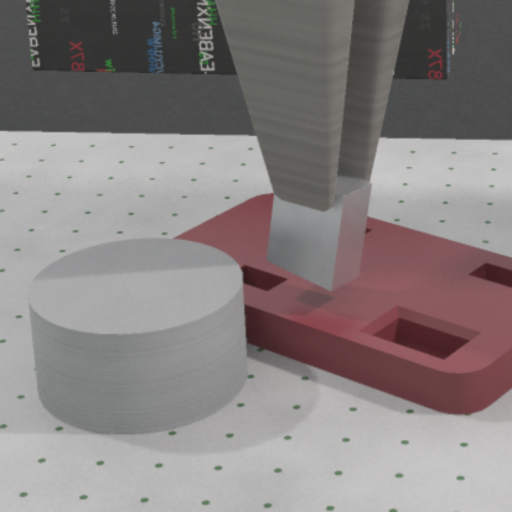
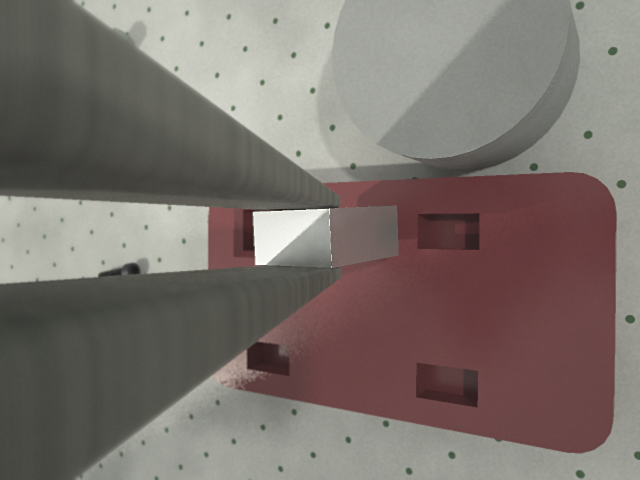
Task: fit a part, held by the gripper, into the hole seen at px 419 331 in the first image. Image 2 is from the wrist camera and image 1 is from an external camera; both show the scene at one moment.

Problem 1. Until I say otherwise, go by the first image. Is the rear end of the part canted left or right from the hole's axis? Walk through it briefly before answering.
Leading end at [312, 268]
10 mm back along its center line: [316, 234]
If it were straight, that would be at [311, 233]
The difference has a component of 5.9 px right
At about 3.86 px/mm, that's 5.9 / 3.86 = 1.5 mm
Its rear end leans asin(1.5 / 10) = 9° that way, so its leading end points left
So: right

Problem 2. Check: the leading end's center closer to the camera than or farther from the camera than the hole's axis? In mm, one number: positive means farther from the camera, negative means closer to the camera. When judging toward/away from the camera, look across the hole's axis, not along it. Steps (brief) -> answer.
The first image: leading end at [312, 268], hole at [419, 331]
The second image: leading end at [360, 230], hole at [268, 230]
Let g be the gap along the axis, d the offset away from the first image's camera, and s the offset to the right in the first image
s ≈ -27.0 mm
In the first image it looks 16.6 mm out along the axis: 0.88 g + 0.47 d + 0.02 s = 16.6
In the second image it looks -23.2 mm out along the axis: 0.58 g - 0.5 d + 0.64 s = -23.2
Solving: g = 8.1 mm, d = 21.3 mm
So: 21.3

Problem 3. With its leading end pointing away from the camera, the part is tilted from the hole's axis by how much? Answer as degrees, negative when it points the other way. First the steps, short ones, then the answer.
If it were straight, the part would be seen about 64° from end-on
It's seen about 62° from end-on
Its rear end leans 64 - 62 = 2° closer to the camera, so its leading end points farther from the camera
So: 2

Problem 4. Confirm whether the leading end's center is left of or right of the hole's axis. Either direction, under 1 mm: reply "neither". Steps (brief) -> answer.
Leading end at [312, 268], hole at [419, 331]
Gap along the axis ≈ 8.2 mm
Pushed straight in, it lands at [313, 296]
Its miss has a component of 105.1 px left
Scale that way ≈ 3.89 px/mm
Offset = 105.1 / 3.89 = 27.0 mm
So: left

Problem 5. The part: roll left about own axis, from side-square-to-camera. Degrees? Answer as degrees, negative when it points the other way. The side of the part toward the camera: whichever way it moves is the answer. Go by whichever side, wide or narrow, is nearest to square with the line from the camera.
34

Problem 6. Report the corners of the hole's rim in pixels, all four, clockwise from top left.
[369, 329], [398, 310], [470, 333], [441, 354]

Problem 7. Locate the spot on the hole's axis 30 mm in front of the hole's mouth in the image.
[417, 222]

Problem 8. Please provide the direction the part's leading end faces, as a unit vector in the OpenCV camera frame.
[-0.13, 0.93, 0.35]

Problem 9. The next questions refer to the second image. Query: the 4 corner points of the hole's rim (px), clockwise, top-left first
[239, 209], [300, 208], [299, 252], [238, 250]

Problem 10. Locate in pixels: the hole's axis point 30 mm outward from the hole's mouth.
[198, 229]

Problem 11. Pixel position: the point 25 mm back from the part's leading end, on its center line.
[296, 237]

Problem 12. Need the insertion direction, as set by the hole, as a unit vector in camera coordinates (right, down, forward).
[0.50, 0.00, 0.87]

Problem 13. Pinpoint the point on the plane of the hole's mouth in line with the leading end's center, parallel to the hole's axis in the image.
[373, 231]
